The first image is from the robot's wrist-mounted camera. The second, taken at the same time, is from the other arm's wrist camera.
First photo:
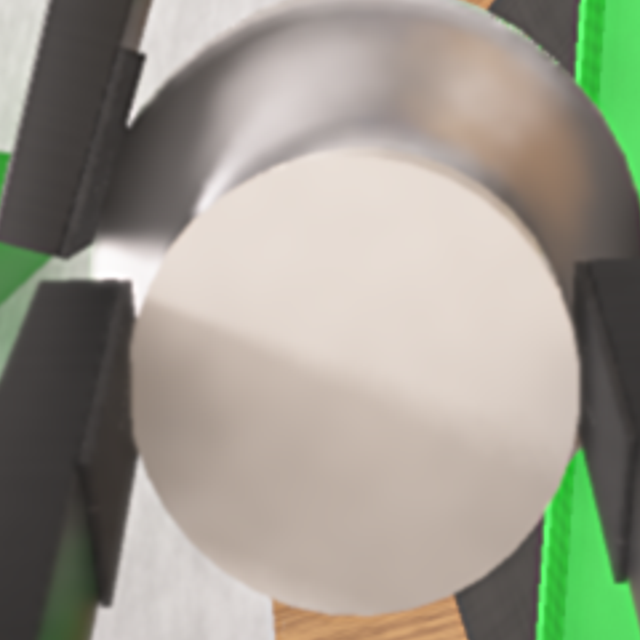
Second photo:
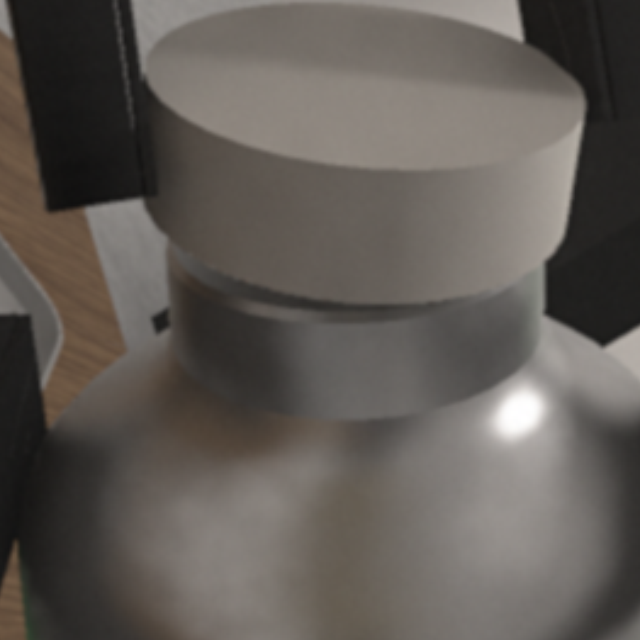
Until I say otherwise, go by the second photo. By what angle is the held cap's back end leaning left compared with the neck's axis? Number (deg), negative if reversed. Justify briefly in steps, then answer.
Leading end at (355, 191)
10 mm back along its center line: (365, 92)
If it were straight, that would be at (353, 88)
The difference has a component of 11.9 px right
At about 11.09 px/mm, that's 11.9 / 11.09 = 1.1 mm
Its back end leans asin(1.1 / 10) = 6° that way, so its leading end points left
Answer: -6
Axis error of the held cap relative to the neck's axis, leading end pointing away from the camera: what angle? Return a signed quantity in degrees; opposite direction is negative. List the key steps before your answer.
Leading end at (355, 191)
10 mm back along its center line: (365, 92)
If it were straight, that would be at (353, 88)
The difference has a component of 3.0 px toward the camera
At about 3.25 px/mm, that's 3.0 / 3.25 = 0.9 mm
Its back end leans asin(0.9 / 10) = 5° that way, so its leading end points away from the camera
Answer: 5
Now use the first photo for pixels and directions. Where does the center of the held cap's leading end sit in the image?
(364, 354)
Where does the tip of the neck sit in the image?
(366, 341)
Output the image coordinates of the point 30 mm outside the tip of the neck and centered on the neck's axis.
(359, 469)
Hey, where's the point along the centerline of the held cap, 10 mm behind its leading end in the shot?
(353, 379)
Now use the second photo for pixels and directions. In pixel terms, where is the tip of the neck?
(356, 227)
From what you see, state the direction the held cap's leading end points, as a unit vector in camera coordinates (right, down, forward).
[-0.11, 0.94, 0.34]
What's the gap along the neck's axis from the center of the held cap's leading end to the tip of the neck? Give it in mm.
3.5 mm
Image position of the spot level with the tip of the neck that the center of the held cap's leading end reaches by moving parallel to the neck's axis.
(356, 226)
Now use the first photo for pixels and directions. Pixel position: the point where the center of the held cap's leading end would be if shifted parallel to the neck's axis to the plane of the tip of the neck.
(364, 342)
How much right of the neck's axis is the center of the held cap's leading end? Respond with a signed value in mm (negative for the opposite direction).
-0.1
